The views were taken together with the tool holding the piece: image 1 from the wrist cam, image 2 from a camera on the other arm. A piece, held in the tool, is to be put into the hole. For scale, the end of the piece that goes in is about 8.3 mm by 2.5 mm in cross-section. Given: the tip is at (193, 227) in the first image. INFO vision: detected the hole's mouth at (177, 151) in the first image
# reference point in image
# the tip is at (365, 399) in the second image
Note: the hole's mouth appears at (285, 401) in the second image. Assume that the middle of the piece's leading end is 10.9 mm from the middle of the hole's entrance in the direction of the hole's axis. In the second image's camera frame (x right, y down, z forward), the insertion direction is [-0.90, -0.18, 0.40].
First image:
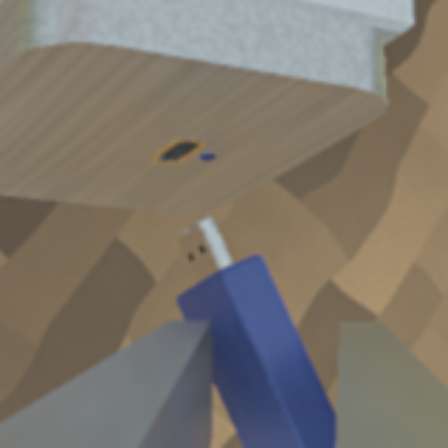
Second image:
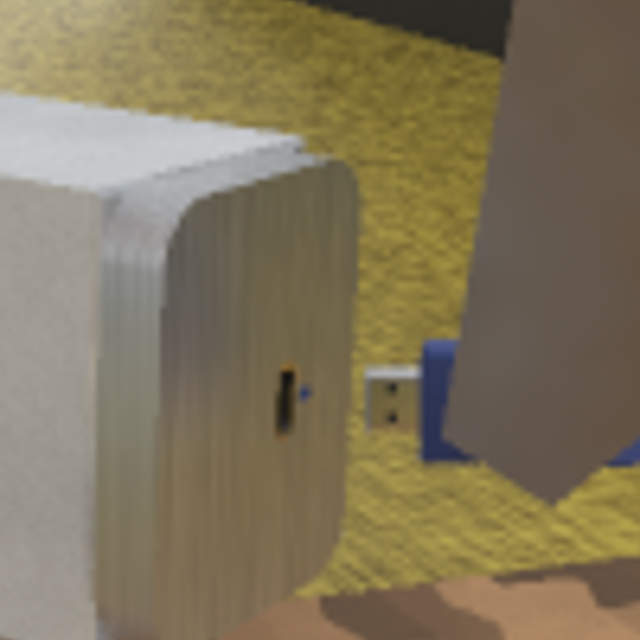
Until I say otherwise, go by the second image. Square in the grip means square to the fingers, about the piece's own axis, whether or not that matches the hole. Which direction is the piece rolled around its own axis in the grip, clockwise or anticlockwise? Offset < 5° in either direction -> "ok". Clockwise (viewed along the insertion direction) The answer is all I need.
Clockwise
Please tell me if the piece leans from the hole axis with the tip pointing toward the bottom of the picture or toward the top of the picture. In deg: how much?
11° down
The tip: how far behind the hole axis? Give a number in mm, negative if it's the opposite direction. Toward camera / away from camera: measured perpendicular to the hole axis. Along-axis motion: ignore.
0
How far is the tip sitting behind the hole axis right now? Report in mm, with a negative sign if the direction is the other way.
0
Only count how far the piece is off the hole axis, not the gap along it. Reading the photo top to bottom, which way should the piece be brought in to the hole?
Toward the bottom
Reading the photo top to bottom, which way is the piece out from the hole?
Toward the top
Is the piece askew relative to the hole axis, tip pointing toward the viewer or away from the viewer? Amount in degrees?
22° toward
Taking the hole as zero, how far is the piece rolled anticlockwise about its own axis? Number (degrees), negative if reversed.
1
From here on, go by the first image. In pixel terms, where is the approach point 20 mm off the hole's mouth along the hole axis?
(179, 298)
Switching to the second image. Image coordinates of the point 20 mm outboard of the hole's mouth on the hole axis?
(424, 431)
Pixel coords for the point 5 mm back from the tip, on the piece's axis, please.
(405, 400)
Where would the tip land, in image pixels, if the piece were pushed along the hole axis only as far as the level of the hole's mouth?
(291, 383)
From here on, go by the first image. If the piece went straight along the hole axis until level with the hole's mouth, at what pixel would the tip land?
(192, 148)
